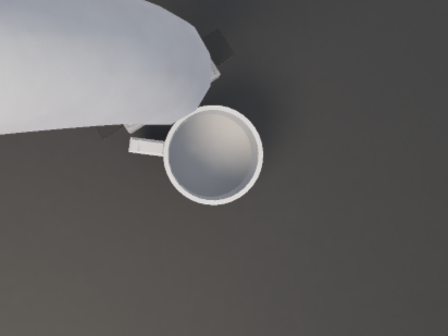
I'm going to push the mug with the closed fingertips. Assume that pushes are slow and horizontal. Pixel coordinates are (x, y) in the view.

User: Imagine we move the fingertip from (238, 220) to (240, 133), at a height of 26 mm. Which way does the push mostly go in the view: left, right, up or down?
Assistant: up

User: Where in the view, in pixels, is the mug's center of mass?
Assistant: (204, 154)

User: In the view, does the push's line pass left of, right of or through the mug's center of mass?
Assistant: Right of it

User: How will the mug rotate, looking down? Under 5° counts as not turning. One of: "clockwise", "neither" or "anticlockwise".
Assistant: anticlockwise
